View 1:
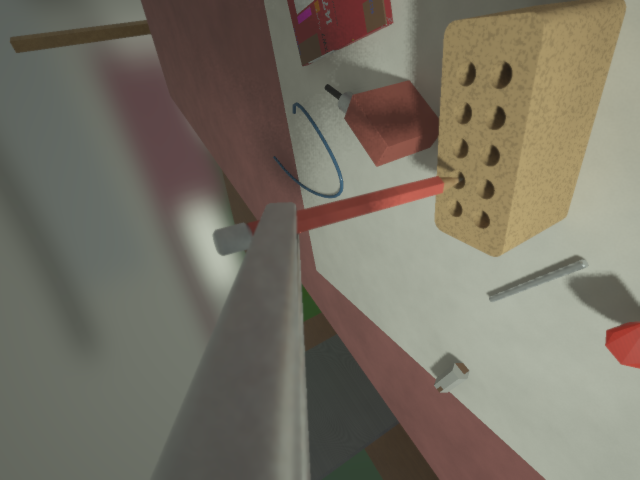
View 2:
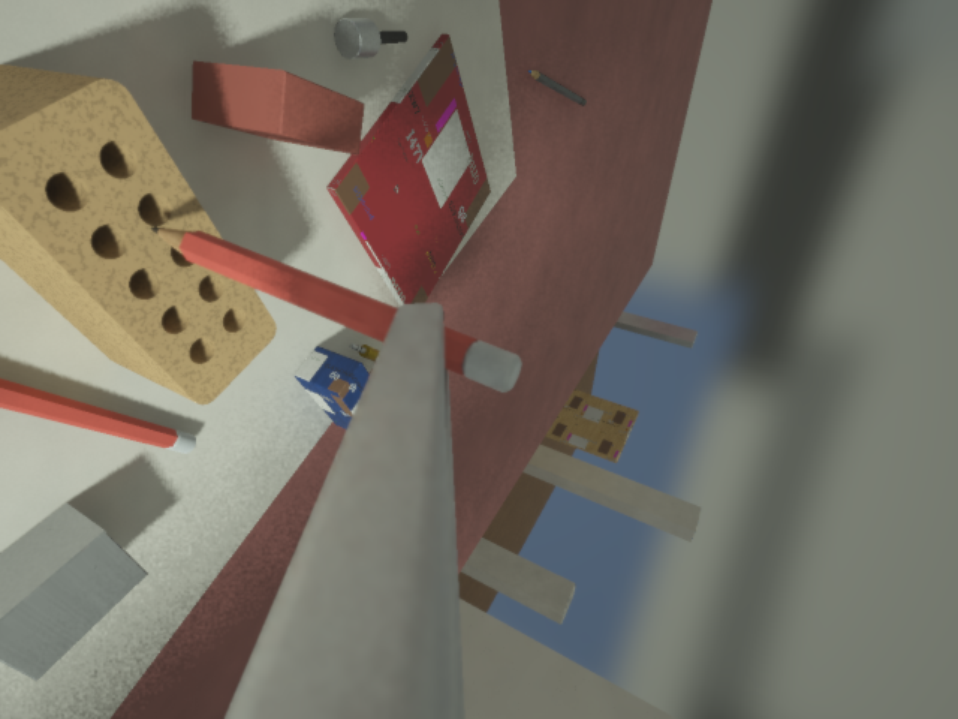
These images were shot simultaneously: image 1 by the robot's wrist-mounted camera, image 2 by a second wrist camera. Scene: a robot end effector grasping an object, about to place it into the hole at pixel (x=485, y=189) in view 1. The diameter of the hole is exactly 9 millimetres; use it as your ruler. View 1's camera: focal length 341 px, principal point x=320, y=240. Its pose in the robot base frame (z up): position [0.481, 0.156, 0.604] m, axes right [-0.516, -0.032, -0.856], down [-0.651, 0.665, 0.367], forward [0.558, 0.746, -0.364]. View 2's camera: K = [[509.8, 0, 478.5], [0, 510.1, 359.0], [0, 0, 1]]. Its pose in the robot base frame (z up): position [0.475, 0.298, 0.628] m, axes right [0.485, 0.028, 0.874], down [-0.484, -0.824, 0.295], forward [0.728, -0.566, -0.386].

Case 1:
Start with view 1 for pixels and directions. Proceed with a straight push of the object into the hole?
No. Tilt the object's rear end 6° toward the bottom of the picture and 4° away from the viewer, pivoting on its leading end. Shift the object 8.0 mm toward the bottom of the picture and 6.6 mm toward the viewer. Then slide it straight in.
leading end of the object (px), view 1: x=462, y=178
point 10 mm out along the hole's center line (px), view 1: x=468, y=196
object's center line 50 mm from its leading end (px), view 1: x=369, y=203
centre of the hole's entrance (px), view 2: x=110, y=242
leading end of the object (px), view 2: x=152, y=228
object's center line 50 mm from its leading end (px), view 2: x=297, y=287
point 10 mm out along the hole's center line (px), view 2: x=133, y=250
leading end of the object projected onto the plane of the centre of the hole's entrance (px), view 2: x=147, y=226
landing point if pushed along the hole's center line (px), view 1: x=465, y=177
